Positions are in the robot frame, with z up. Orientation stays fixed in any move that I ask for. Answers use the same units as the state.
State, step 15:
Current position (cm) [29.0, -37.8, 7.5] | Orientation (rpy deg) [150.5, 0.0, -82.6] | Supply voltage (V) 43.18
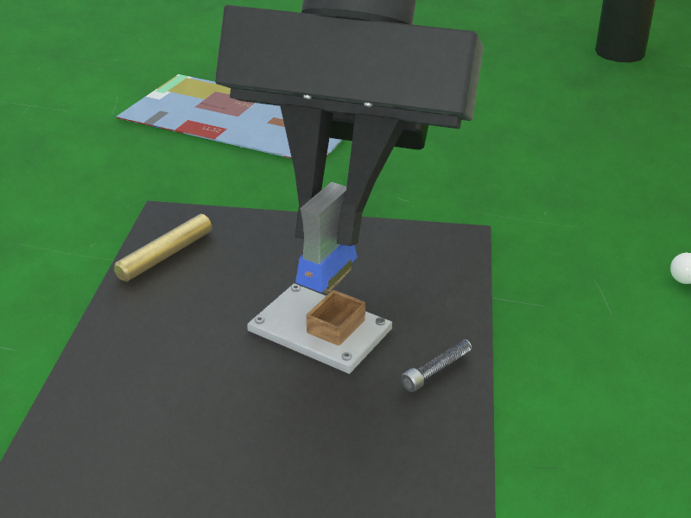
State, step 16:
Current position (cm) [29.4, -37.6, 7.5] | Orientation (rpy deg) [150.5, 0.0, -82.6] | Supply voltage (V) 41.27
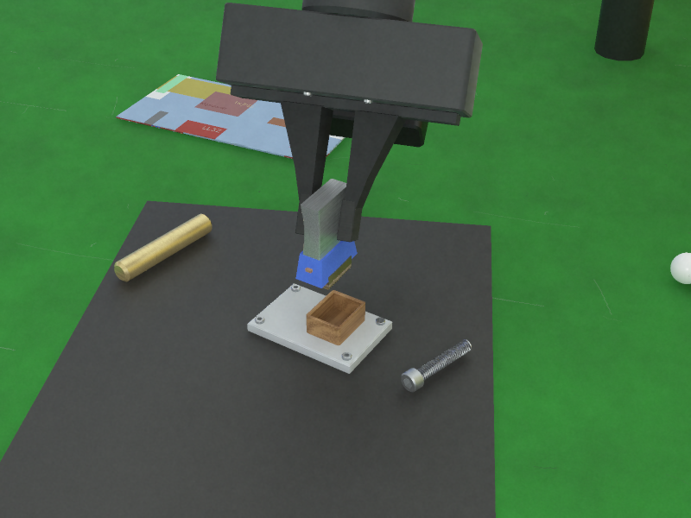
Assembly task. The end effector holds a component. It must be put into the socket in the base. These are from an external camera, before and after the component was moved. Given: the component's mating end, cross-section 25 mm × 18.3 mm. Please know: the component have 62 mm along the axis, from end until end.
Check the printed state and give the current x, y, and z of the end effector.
[29.4, -37.6, 7.5]
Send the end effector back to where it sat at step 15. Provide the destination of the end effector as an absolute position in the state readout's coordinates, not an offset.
[29.0, -37.8, 7.5]
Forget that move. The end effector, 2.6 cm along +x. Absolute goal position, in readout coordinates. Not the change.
[32.0, -37.6, 7.5]
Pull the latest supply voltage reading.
41.27 V
